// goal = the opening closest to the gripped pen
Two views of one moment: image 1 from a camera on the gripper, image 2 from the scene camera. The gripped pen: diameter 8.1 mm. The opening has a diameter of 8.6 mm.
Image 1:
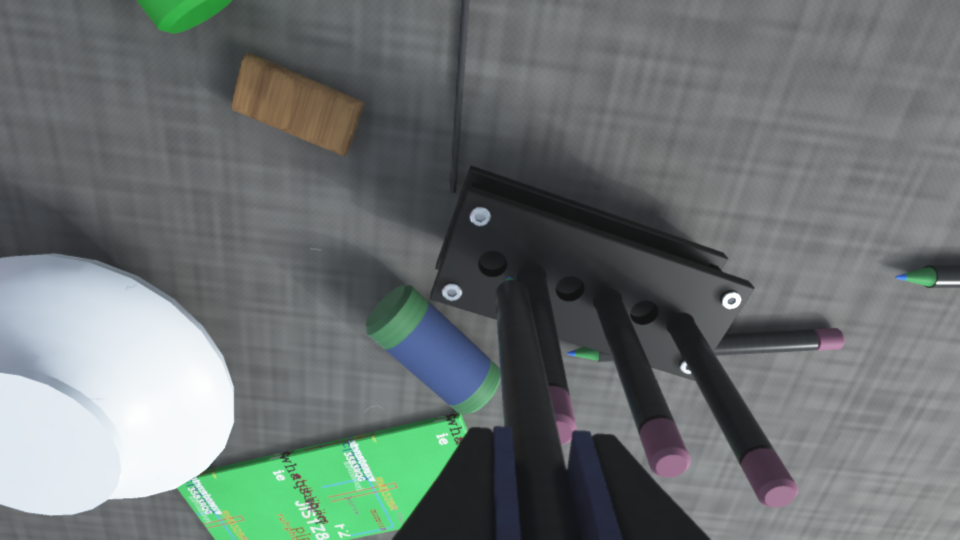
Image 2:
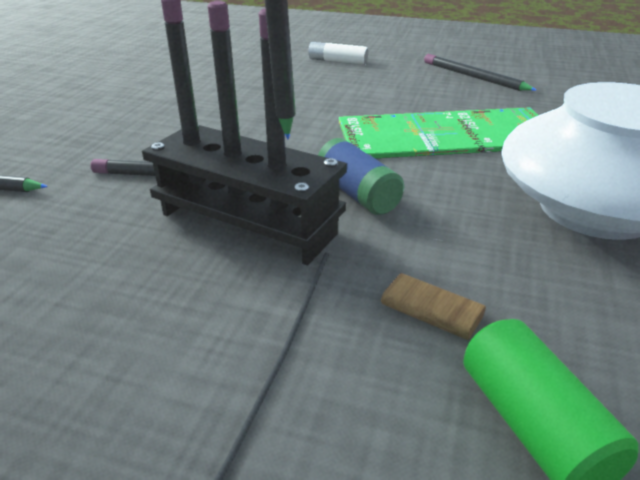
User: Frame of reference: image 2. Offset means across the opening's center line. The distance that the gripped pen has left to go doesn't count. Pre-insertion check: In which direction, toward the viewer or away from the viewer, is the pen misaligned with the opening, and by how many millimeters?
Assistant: Toward the viewer, 3.0 mm
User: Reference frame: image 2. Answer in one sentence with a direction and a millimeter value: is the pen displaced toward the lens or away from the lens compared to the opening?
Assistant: It is displaced 3.0 mm toward the lens.
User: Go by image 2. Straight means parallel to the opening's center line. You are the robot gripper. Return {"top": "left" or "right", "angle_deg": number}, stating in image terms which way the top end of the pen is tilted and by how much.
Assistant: {"top": "left", "angle_deg": 2}
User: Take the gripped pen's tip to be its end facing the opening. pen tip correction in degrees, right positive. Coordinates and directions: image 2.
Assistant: -2
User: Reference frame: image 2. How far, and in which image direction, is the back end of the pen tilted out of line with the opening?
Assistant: 2° to the left
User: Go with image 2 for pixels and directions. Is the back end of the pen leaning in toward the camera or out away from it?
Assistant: toward
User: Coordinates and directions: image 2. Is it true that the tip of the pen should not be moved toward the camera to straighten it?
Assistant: No
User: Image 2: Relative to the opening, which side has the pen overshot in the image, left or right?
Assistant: Left
